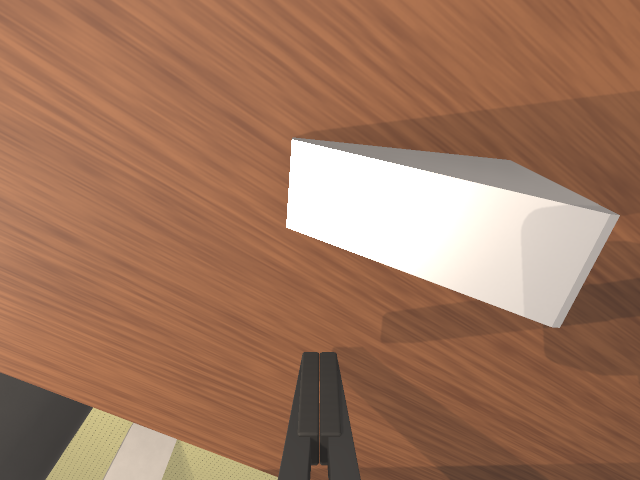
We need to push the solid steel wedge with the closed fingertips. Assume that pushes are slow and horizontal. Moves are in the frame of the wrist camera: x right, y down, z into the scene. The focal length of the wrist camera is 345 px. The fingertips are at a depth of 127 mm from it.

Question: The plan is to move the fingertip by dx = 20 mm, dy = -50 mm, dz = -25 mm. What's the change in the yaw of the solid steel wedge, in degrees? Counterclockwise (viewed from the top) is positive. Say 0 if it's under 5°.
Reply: -20

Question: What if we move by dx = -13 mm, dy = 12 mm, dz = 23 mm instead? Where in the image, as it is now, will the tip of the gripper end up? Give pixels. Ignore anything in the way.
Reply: [289, 376]
